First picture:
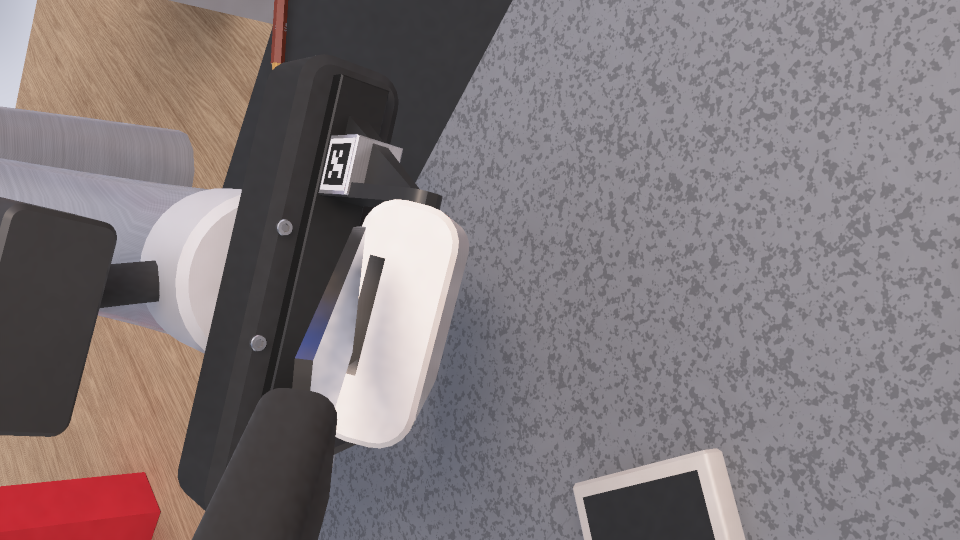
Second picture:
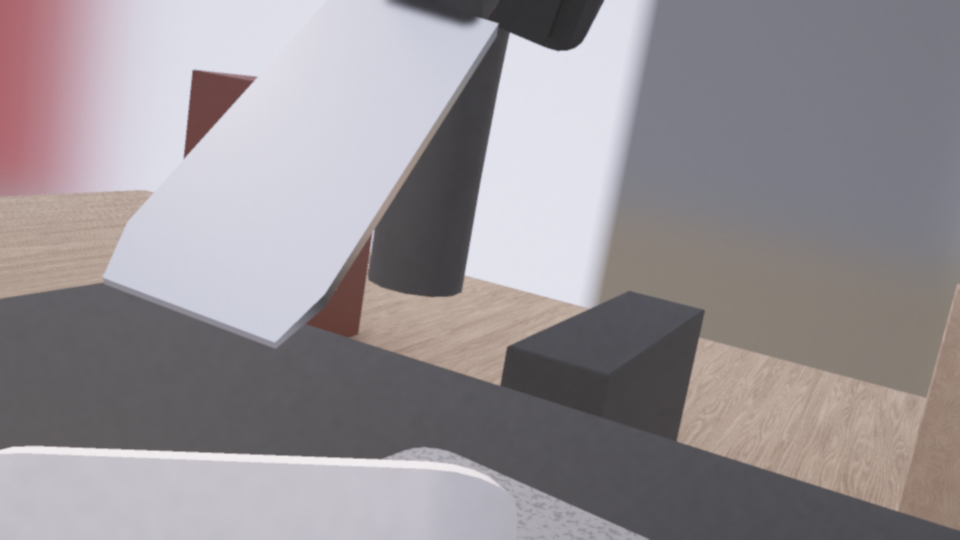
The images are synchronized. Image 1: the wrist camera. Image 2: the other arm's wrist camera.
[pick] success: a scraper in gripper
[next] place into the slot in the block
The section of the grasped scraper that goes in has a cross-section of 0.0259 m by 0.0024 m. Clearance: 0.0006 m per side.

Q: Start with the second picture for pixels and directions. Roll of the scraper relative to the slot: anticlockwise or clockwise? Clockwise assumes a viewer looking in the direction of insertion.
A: anticlockwise

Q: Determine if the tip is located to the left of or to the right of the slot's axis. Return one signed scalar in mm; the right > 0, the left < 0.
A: -8.6

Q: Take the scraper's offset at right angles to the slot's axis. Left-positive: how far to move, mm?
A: -8.6 mm

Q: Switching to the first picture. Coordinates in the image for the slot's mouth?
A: [362, 315]

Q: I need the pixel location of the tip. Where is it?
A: [357, 277]

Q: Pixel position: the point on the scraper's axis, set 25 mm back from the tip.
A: [340, 324]

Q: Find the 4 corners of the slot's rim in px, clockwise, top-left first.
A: [370, 254], [385, 258], [355, 375], [339, 371]

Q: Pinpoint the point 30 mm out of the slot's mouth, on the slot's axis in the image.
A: [339, 325]

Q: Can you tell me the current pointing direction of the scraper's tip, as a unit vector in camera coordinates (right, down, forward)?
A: [0.00, -0.32, 0.95]

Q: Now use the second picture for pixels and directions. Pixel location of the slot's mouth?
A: [232, 471]

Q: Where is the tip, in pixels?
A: [188, 312]

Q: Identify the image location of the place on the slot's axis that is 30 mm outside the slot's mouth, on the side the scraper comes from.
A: [285, 239]

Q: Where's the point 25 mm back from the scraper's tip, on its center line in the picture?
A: [293, 174]

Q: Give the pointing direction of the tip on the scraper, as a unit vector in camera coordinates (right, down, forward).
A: [-0.34, 0.68, -0.65]

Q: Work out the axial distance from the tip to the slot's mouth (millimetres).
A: 18.6

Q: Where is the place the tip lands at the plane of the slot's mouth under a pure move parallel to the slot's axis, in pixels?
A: [143, 466]

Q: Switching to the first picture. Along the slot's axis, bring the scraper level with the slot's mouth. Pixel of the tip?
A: [370, 275]

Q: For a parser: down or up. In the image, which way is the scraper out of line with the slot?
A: up

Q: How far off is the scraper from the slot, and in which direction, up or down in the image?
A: 8.8 mm up
